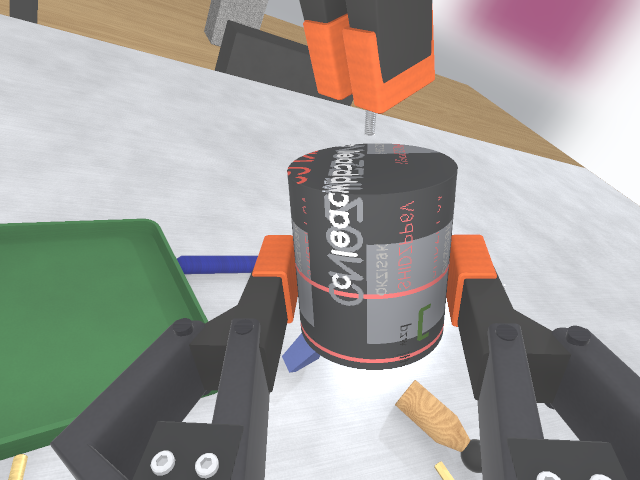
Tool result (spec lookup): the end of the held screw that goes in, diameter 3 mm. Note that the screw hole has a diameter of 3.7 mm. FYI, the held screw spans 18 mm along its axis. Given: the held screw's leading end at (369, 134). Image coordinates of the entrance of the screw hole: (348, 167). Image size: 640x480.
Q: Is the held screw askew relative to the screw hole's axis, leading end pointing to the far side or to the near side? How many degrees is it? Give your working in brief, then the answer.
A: If it were straight, the held screw would be seen about 77° from end-on
It's seen about 71° from end-on
Its tail end leans 77 - 71 = 6° to the near side, so its leading end points to the far side
=> 6° to the far side

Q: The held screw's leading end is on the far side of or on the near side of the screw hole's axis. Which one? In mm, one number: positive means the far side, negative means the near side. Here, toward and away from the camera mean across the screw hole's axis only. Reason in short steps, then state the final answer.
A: Leading end at (369, 134), screw hole at (348, 167)
Gap along the axis ≈ 7.8 mm
Pushed straight in, it lands at (369, 161)
Its miss has a component of 5.5 px to the far side
Scale that way ≈ 1.07 px/mm
Offset = 5.5 / 1.07 = 5.1 mm
=> 5.1
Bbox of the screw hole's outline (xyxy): [341, 165, 355, 169]
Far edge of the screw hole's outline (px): (348, 165)
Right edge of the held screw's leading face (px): (374, 134)
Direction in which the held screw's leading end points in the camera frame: [-0.01, 0.84, 0.54]
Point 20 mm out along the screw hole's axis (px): (346, 92)
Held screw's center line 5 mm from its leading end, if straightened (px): (369, 115)
